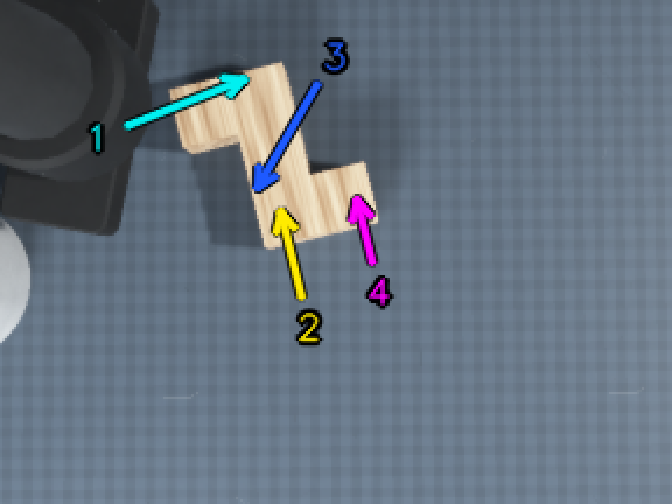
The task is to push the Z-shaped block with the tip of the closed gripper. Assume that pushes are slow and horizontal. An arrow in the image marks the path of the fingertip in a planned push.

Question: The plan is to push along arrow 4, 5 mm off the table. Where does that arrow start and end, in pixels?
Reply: From [372, 262] to [357, 199]

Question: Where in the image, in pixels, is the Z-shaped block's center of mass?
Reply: [276, 157]

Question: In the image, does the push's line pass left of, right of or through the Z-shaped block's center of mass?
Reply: Right of it

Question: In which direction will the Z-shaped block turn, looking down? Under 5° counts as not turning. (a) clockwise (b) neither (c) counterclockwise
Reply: c
